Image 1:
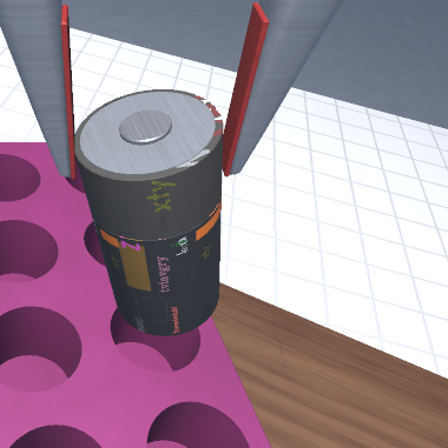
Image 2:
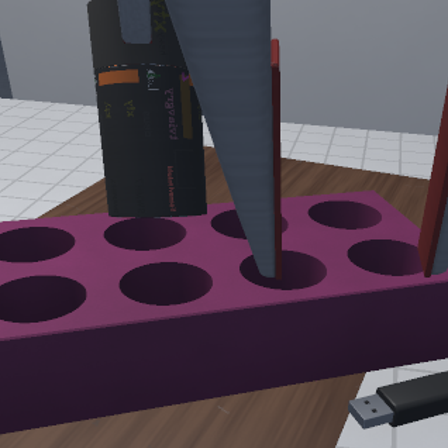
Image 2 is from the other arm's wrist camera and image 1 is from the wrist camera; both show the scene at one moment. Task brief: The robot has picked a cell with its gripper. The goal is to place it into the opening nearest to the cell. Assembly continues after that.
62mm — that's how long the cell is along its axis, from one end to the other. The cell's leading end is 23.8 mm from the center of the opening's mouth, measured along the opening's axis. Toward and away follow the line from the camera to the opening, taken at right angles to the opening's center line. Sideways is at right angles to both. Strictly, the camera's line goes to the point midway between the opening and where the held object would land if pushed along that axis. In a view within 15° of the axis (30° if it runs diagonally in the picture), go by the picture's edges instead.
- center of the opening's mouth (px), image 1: [155, 331]
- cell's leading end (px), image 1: [166, 292]
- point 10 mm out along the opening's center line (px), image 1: [162, 315]
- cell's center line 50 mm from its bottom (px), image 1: [150, 169]
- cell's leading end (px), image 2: [158, 215]
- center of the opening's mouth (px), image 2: [166, 282]
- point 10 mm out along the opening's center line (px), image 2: [164, 256]
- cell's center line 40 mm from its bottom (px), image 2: [148, 83]
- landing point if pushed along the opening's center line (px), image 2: [164, 279]
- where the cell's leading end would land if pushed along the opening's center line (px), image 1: [149, 332]
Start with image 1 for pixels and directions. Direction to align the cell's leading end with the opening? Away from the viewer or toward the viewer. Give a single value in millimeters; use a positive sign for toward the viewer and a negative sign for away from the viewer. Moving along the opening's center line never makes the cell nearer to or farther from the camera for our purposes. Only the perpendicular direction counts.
-1.9
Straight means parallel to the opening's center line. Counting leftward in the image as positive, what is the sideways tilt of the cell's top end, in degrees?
17°
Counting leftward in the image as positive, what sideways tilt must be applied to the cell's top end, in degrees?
-17°
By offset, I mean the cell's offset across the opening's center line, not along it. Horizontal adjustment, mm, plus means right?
1.9 mm
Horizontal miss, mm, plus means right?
-1.9 mm
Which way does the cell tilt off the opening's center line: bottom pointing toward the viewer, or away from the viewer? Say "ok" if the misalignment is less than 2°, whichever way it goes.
away
